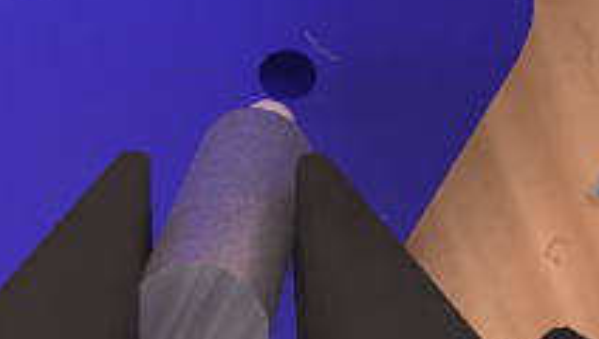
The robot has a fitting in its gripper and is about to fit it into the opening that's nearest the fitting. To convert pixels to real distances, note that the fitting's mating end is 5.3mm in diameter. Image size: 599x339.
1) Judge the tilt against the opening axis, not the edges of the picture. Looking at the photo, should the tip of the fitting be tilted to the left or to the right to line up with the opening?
To the left.

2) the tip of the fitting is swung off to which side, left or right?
right

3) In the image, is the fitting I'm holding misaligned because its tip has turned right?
Yes

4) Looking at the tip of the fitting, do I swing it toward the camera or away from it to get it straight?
Toward

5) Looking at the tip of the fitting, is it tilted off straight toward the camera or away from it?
Away

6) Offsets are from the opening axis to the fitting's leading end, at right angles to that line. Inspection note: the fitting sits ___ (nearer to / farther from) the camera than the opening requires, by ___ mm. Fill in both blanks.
Farther from, 2.6 mm

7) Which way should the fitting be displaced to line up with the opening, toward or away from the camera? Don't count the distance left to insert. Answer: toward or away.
toward

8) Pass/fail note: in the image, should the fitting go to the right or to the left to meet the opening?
To the right
